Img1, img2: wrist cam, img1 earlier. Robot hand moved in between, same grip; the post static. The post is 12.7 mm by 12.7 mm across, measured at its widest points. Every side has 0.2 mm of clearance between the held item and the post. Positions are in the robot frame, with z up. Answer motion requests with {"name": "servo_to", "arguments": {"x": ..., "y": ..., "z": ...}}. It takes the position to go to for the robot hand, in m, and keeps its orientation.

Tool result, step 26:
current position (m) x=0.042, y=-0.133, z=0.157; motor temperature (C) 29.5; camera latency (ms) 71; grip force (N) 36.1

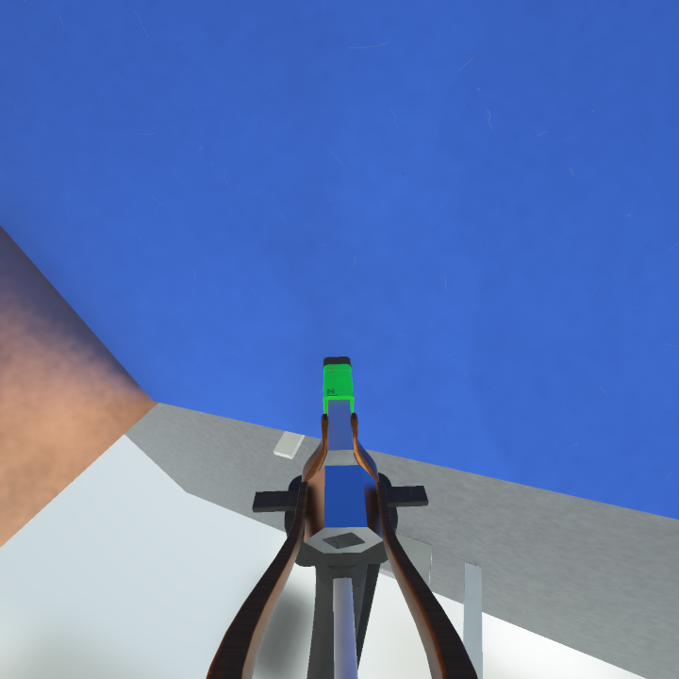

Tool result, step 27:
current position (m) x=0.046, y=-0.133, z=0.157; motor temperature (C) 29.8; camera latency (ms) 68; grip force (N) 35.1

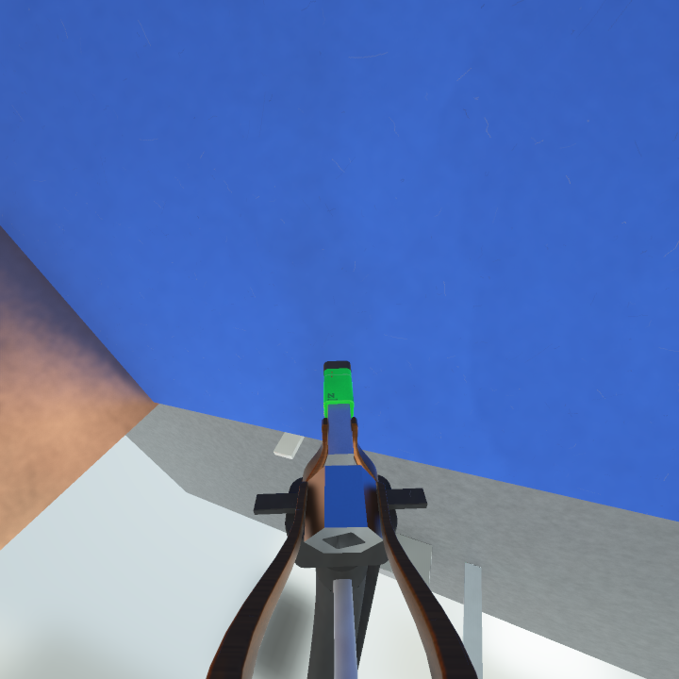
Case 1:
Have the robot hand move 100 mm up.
{"name": "servo_to", "arguments": {"x": 0.046, "y": -0.133, "z": 0.257}}
